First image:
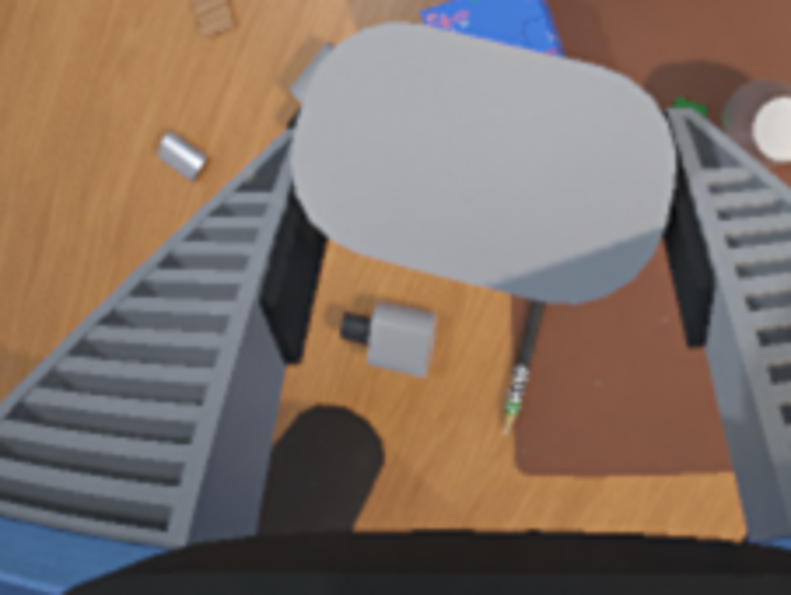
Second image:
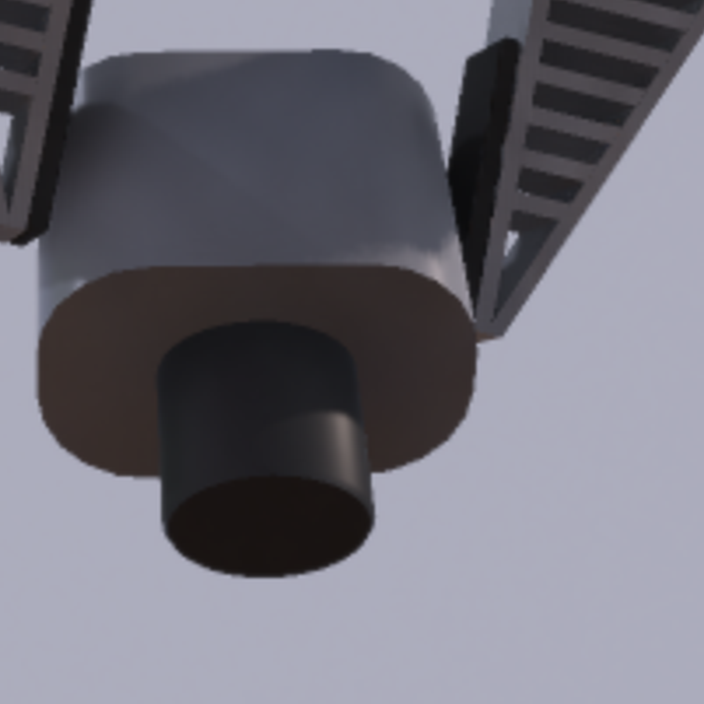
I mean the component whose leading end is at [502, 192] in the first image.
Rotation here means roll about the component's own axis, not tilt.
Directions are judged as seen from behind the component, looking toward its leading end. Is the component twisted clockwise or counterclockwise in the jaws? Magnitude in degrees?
Clockwise, 16.9°
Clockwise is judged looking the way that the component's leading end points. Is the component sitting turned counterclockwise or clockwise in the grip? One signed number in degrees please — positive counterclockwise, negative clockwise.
-16.9
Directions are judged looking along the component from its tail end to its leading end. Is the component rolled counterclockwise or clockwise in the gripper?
Clockwise
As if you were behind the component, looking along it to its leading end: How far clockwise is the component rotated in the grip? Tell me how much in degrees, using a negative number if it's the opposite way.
16.9
